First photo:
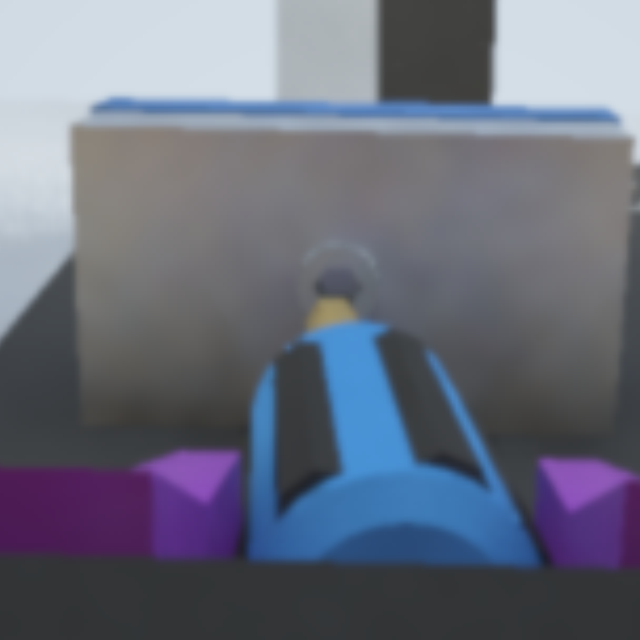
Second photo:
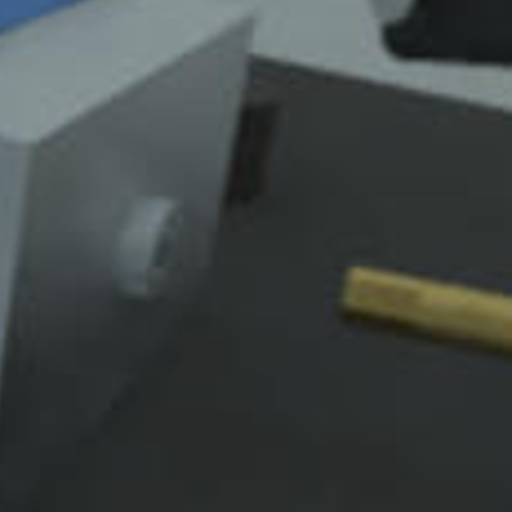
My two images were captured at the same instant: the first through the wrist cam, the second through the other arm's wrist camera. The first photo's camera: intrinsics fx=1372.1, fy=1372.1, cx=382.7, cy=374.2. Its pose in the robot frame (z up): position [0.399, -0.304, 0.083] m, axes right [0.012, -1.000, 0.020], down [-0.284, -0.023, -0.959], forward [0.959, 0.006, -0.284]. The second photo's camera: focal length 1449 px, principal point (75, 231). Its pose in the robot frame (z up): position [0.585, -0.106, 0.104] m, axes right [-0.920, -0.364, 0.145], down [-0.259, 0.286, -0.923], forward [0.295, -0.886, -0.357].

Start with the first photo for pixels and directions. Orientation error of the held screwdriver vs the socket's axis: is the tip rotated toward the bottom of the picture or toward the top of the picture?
down
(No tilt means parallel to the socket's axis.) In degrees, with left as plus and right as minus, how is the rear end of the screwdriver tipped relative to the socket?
-5°
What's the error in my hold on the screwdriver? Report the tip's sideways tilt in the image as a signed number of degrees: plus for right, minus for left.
-5°
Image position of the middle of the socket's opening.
(337, 287)
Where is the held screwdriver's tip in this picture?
(332, 320)
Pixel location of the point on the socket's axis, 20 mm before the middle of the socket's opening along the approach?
(332, 314)
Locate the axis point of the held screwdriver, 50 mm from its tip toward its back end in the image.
(351, 406)
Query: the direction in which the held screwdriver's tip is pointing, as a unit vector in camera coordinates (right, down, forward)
[-0.08, -0.25, 0.97]
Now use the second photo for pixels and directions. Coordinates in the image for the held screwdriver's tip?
(345, 295)
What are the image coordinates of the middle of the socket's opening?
(165, 250)
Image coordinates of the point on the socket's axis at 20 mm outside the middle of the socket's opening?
(299, 288)
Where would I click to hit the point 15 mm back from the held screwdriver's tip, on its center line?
(454, 318)
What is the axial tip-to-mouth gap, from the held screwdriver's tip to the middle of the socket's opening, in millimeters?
26.4 mm
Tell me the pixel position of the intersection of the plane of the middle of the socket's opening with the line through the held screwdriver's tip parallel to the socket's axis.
(166, 245)
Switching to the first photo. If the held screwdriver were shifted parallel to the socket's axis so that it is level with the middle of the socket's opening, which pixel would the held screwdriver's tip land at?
(339, 283)
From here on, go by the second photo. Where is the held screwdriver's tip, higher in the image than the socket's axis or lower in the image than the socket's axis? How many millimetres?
higher, 0.7 mm
